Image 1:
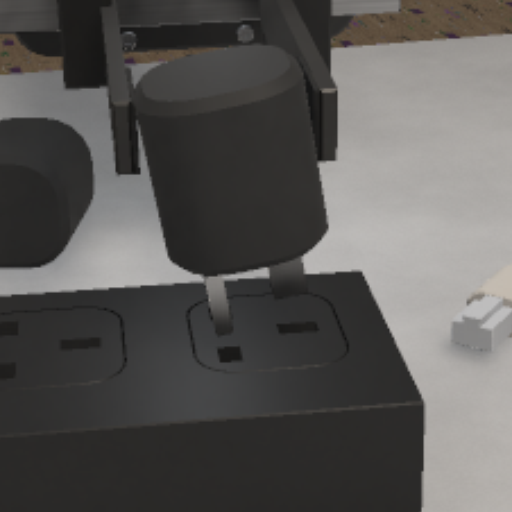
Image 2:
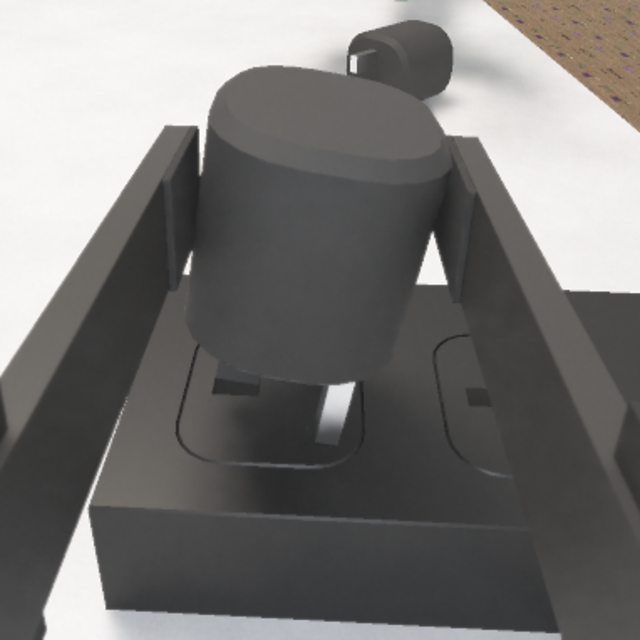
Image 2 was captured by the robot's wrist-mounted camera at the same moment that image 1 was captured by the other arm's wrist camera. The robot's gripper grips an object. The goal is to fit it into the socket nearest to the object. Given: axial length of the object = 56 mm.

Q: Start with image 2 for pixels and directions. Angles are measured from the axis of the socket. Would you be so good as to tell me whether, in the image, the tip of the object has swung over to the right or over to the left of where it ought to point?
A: It has swung 8.8° over to the left.

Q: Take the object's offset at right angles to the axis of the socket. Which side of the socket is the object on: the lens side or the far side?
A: the lens side
